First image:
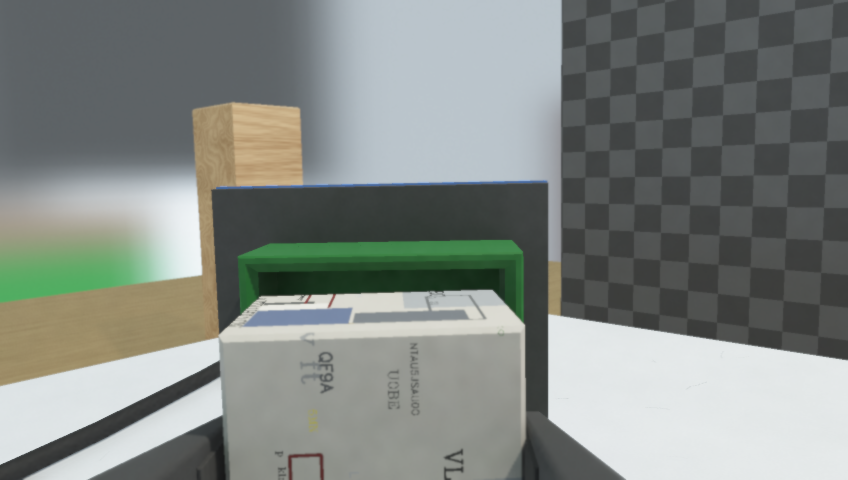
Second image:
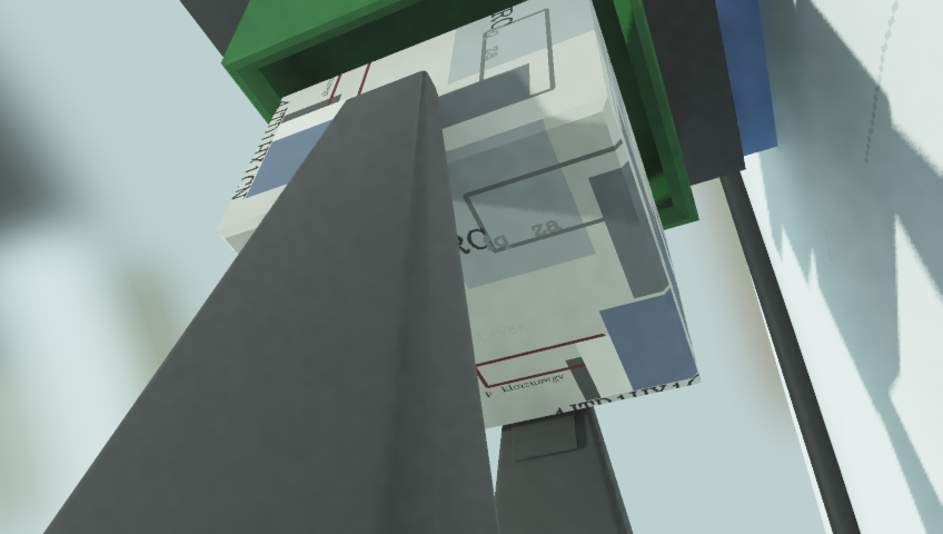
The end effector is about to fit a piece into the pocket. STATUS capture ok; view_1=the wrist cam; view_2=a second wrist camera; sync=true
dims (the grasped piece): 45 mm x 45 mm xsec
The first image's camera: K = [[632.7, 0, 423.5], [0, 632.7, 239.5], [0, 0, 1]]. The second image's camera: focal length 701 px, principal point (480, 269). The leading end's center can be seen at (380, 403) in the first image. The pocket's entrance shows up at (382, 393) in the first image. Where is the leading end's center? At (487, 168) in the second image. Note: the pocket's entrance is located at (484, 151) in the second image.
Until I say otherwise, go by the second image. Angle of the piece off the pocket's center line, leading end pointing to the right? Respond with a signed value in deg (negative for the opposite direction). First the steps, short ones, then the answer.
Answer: Leading end at (487, 168)
30 mm back along its center line: (479, 307)
If it were straight, that would be at (488, 321)
The difference has a component of 9.1 px to the left
At about 8.04 px/mm, that's 9.1 / 8.04 = 1.1 mm
Its back end leans asin(1.1 / 30) = 2° that way, so its leading end points to the right
Final answer: 2
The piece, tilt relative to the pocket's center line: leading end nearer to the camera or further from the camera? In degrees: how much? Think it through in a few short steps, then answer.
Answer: If it were straight, the piece would be seen about 39° from end-on
It's seen about 34° from end-on
Its back end leans 39 - 34 = 5° nearer to the camera, so its leading end points further from the camera
Final answer: 5° further
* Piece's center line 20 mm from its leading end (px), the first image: (378, 446)
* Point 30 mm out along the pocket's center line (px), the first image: (363, 458)
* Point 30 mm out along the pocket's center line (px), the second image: (485, 293)
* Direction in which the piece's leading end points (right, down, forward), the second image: [0.04, -0.67, 0.74]
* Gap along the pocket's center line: 4.6 mm
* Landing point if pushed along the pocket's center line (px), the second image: (486, 150)
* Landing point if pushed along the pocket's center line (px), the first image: (382, 395)
